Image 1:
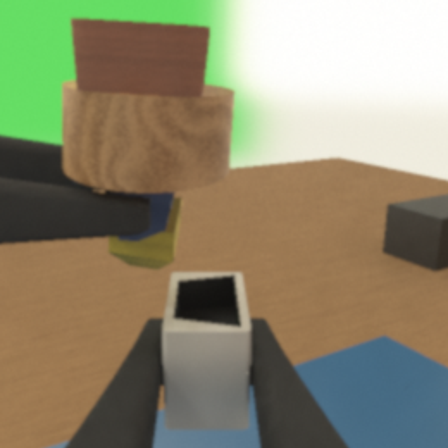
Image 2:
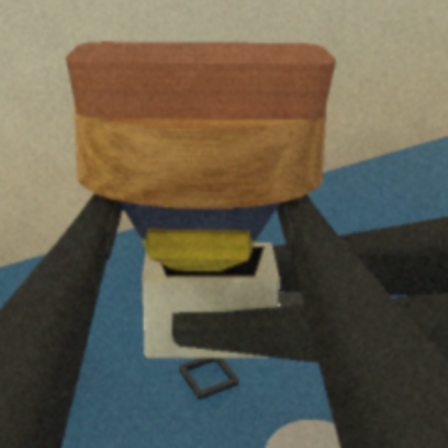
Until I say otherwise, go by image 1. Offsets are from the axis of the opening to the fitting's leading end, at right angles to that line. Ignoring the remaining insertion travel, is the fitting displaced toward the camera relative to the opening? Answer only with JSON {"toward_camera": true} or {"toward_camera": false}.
{"toward_camera": false}

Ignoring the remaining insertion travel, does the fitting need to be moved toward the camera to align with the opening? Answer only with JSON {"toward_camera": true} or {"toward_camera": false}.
{"toward_camera": true}

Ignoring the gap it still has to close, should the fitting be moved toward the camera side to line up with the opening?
Yes

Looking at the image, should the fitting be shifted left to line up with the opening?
No

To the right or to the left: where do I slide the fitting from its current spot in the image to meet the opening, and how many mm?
To the right, 14.5 mm

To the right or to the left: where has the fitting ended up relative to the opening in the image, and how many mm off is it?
To the left, 14.5 mm

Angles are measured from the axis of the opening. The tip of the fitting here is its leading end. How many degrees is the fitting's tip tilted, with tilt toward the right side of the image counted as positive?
-3.3°

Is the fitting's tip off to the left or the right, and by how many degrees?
The left, 3.3°
